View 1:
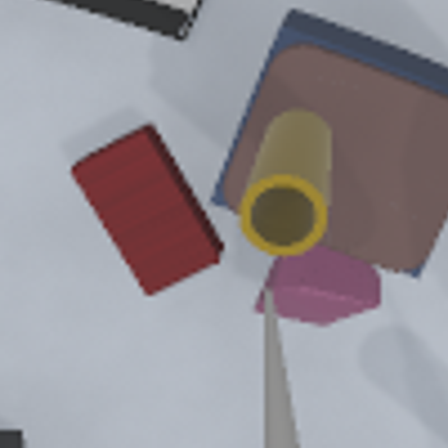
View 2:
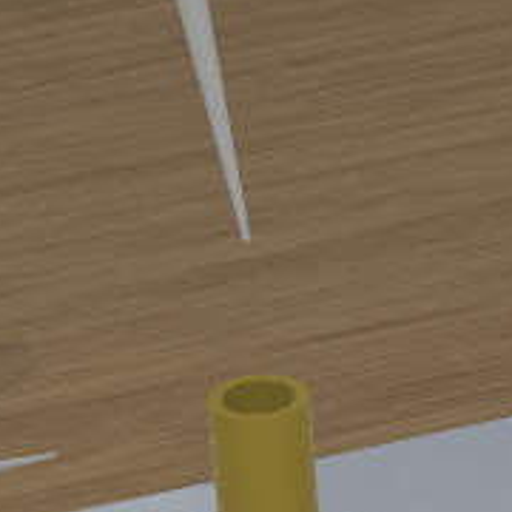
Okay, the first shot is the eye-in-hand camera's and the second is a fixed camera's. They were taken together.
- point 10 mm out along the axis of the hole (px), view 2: [253, 341]
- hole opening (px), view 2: [258, 397]
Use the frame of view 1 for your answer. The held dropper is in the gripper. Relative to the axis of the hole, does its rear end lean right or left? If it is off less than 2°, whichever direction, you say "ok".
right
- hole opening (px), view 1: [283, 216]
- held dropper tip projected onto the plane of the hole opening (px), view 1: [275, 255]
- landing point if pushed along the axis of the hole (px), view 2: [258, 374]
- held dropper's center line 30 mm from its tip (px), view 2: [206, 62]
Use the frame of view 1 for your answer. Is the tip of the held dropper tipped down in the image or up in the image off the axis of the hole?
up
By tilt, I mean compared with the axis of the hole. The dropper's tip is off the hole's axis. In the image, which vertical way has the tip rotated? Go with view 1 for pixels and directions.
Up
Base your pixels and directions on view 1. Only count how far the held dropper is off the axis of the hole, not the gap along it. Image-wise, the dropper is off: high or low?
Low
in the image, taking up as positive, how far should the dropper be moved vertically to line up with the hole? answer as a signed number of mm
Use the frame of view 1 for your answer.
+8 mm
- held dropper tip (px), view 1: [268, 290]
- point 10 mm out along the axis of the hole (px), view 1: [280, 228]
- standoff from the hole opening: 24 mm
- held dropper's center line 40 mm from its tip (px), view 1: [281, 434]
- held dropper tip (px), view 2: [247, 240]
